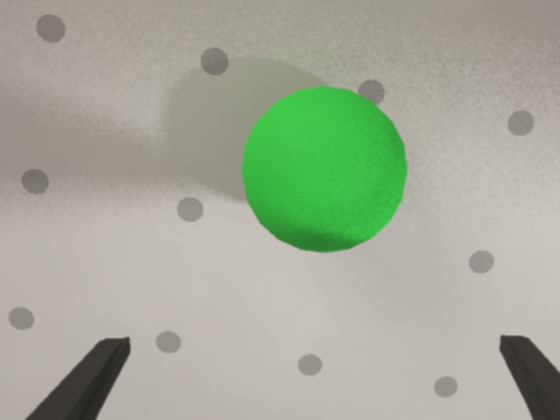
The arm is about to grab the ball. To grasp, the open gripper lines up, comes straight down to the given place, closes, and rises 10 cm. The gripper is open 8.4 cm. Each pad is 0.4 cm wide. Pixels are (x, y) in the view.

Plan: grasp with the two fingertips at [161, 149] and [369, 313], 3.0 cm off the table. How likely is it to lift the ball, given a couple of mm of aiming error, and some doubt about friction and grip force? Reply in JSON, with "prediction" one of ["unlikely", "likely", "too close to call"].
{"prediction": "unlikely"}
